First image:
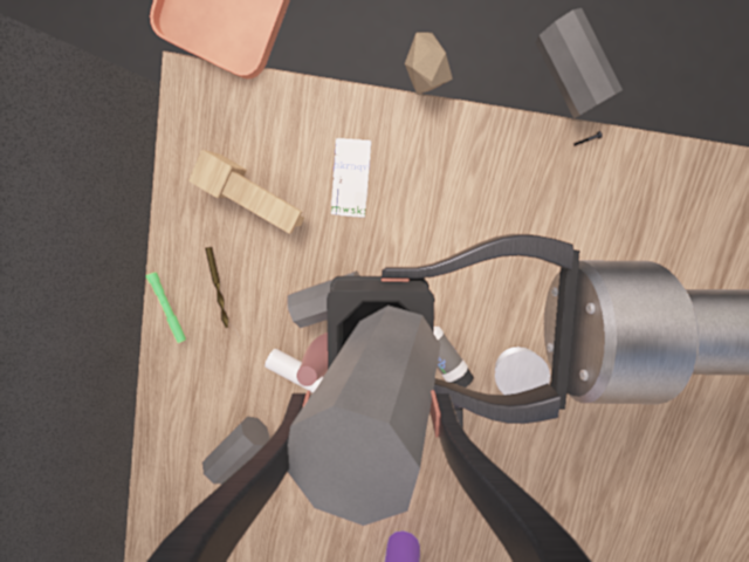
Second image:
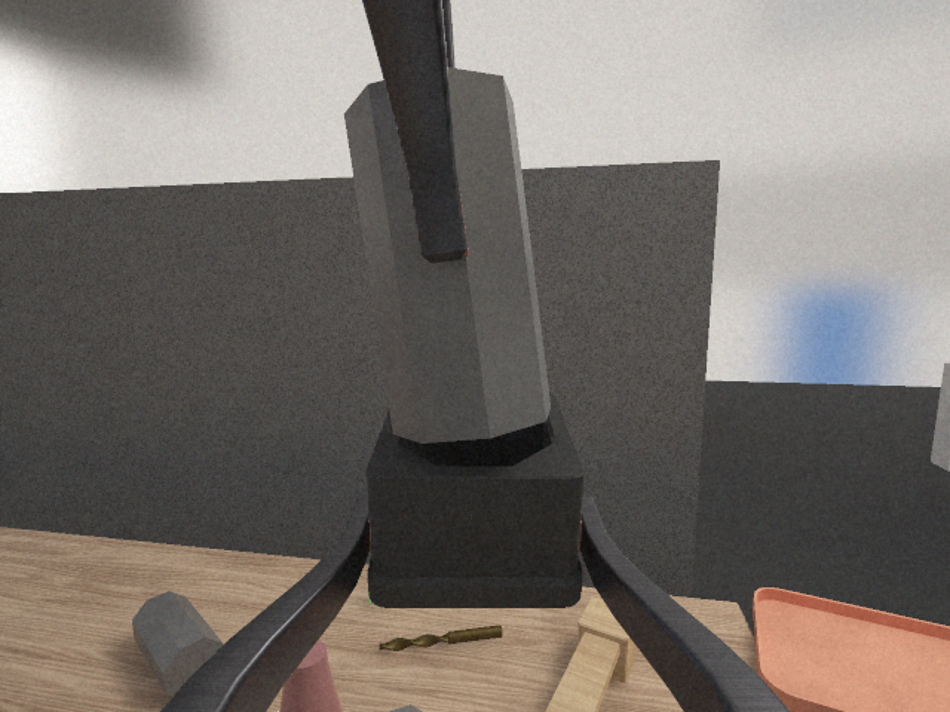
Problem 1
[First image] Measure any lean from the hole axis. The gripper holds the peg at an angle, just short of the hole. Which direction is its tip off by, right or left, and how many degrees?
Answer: Right, 14 degrees
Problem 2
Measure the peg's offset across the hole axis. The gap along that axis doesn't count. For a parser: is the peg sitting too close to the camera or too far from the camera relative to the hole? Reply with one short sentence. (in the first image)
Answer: It is too far from the camera.
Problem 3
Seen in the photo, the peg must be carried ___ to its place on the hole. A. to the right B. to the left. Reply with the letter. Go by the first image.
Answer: B
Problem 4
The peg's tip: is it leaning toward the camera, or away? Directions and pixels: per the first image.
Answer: toward
